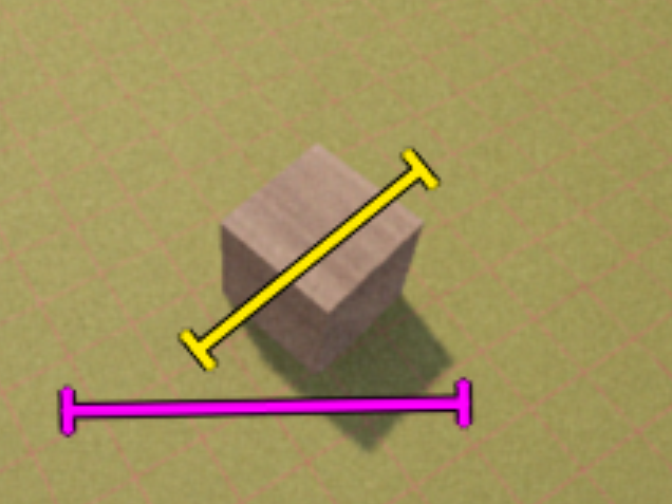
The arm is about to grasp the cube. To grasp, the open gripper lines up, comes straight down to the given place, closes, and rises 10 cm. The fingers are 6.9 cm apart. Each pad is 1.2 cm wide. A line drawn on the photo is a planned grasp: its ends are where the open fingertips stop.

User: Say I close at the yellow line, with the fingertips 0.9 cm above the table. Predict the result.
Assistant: It's held firmly, and lifts cleanly.
